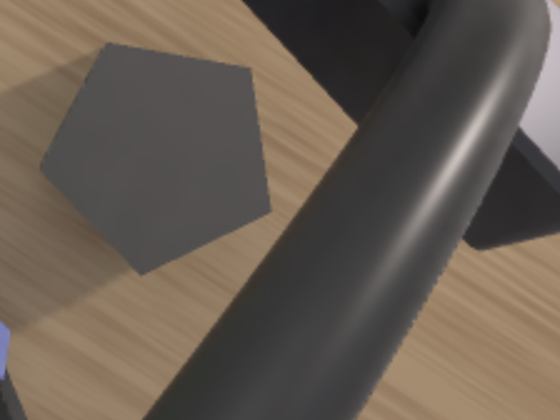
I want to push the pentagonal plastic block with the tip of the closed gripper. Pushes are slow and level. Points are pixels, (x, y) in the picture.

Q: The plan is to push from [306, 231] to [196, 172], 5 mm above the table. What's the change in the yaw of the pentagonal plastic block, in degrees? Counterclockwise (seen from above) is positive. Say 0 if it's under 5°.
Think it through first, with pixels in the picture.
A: In the picture, it goes mostly left.
The center of mass is at [156, 150]. Projected to the push's height, it's at [152, 148].
The push's line passes through the center of mass.
Pushing left, through the center of mass, slides it with almost no turn.
Answer: 0
